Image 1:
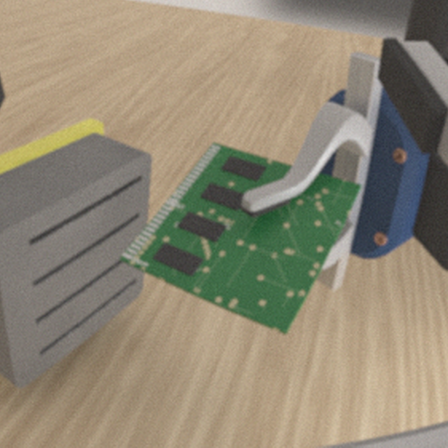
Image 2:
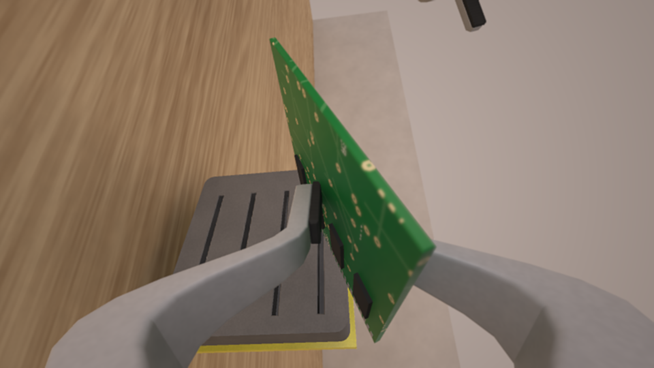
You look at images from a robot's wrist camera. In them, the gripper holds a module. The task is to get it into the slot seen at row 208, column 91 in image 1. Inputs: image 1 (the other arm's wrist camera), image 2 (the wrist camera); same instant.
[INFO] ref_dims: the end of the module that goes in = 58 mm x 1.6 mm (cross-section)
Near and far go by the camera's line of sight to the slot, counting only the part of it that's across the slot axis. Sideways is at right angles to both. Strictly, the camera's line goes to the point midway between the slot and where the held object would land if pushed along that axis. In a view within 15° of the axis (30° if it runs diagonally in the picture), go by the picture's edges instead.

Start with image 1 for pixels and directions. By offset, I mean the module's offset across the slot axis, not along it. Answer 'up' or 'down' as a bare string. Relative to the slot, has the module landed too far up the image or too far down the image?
up
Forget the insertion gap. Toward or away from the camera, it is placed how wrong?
Too far away from the camera
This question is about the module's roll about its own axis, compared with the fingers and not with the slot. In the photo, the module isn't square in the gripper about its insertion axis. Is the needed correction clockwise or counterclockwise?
Clockwise
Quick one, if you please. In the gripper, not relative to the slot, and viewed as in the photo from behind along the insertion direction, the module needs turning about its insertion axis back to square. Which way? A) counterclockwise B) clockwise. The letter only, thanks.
B
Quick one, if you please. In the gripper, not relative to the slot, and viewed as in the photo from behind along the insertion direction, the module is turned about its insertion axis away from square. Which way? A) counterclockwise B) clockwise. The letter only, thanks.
A
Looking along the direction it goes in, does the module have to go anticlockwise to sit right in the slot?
No
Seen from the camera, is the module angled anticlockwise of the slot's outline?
Yes
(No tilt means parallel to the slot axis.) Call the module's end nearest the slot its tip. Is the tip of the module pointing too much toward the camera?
No
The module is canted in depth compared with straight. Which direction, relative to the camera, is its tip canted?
Away from the camera
